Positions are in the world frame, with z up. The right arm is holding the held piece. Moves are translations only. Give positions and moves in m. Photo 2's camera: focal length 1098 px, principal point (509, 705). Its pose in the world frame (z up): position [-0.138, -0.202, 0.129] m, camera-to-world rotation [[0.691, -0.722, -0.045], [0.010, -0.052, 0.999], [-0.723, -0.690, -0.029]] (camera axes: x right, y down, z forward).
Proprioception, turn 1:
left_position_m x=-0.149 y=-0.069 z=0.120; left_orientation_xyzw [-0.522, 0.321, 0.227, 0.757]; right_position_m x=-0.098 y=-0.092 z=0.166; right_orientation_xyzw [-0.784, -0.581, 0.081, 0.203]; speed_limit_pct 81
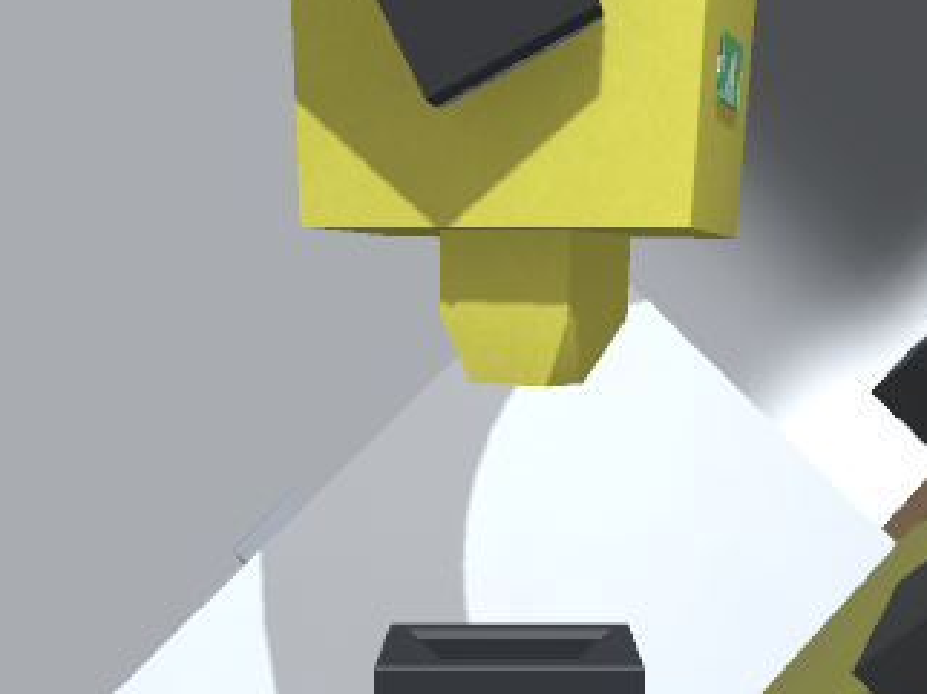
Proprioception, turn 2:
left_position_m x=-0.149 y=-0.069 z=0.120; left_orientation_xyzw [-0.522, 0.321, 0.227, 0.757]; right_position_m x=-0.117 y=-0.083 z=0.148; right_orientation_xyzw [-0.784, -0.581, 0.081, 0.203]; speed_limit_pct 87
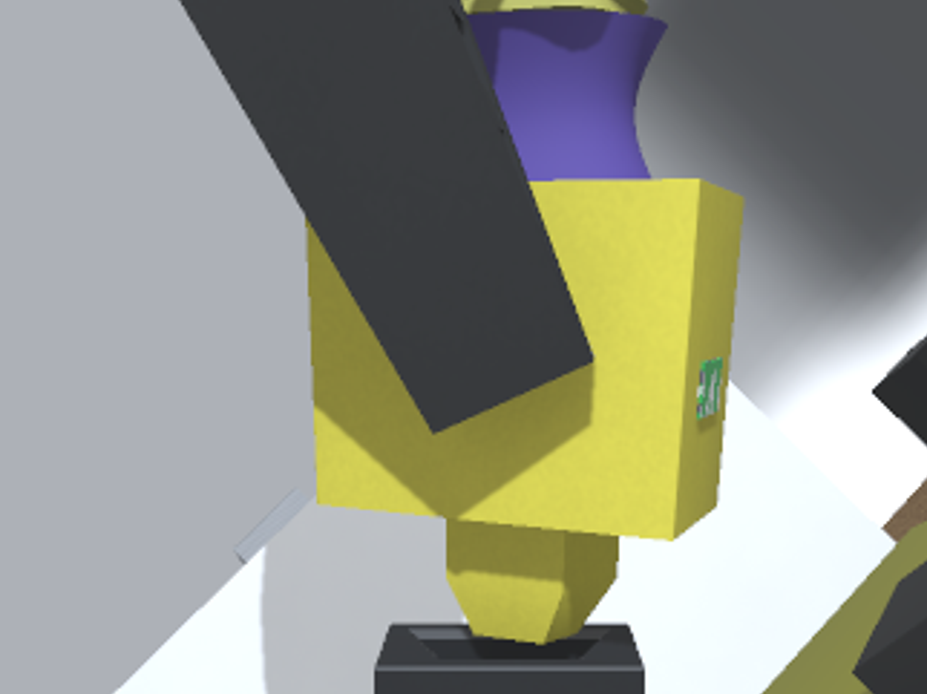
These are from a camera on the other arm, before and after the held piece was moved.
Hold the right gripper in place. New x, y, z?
x=-0.117 y=-0.083 z=0.148
